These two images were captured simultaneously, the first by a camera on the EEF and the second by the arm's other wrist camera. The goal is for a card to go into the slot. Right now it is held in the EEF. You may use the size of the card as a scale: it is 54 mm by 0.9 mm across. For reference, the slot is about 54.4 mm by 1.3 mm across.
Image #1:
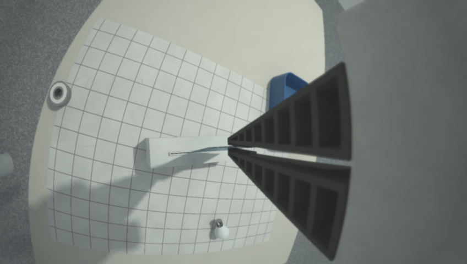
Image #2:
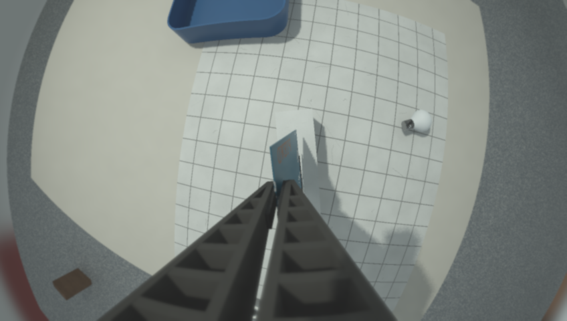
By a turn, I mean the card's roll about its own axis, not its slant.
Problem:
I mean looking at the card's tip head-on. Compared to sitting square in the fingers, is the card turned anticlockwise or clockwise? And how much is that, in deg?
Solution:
0°
